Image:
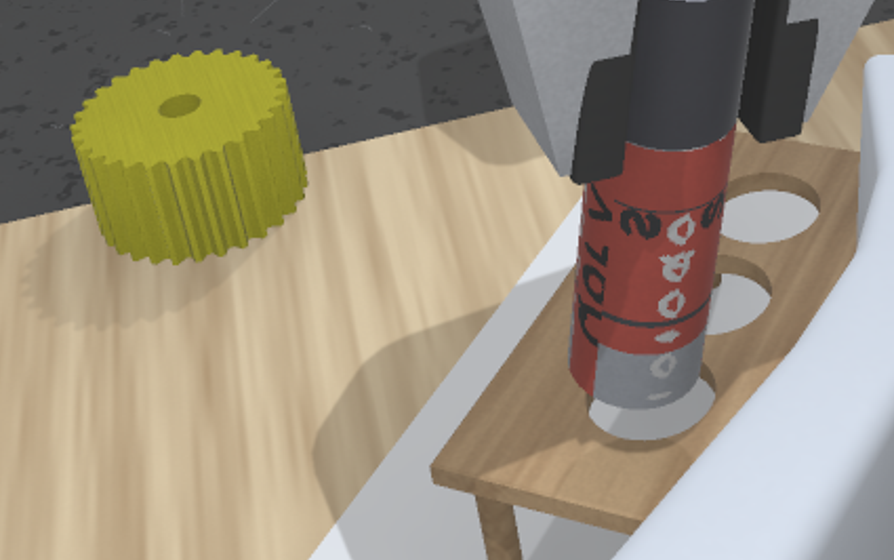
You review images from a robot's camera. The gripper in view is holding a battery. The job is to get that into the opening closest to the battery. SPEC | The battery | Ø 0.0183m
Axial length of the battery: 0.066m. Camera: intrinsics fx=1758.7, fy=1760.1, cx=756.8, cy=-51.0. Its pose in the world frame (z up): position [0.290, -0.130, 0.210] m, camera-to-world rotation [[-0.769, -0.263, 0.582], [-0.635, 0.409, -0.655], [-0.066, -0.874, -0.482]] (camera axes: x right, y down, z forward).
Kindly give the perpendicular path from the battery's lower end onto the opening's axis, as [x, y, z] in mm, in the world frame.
[3.0, -5.1, 0.0]
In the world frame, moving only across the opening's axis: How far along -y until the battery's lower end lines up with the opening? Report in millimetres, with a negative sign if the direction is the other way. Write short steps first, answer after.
Move right ≈ 1.7 mm, along [-0.67, -0.74, 0.00]
Move to the far side ≈ 5.6 mm, along [0.74, -0.67, 0.00]
y: 1.7 × -0.74 + 5.6 × -0.67 = -5.0 mm
=> 5.0
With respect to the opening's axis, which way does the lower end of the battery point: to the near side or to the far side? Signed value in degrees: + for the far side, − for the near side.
3
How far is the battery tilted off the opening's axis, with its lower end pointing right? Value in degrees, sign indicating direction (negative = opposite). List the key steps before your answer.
Lower end at (634, 362)
50 mm back along its center line: (670, 62)
If it were straight, that would be at (593, 53)
The difference has a component of 74.6 px right
At about 8.15 px/mm, that's 74.6 / 8.15 = 9.2 mm
Its back end leans asin(9.2 / 50) = 11° that way, so its lower end points left
=> -11
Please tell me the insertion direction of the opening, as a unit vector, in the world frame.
[0.00, 0.00, -1.00]
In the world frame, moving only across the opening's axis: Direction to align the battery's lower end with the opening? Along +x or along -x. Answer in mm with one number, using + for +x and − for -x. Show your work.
Move right ≈ 1.7 mm, along [-0.67, -0.74, 0.00]
Move to the far side ≈ 5.6 mm, along [0.74, -0.67, 0.00]
x: 1.7 × -0.67 + 5.6 × 0.74 = 3.0 mm
=> 3.0
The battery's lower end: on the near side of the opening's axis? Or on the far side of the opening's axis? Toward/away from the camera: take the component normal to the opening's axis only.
near side
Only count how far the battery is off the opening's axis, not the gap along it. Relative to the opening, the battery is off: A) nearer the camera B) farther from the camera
A
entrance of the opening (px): (650, 392)
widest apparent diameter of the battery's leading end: 133 px
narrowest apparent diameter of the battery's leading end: 95 px
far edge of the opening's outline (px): (644, 348)
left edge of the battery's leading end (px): (567, 363)
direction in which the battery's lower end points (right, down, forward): [-0.12, 0.85, 0.51]
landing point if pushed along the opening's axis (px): (642, 422)
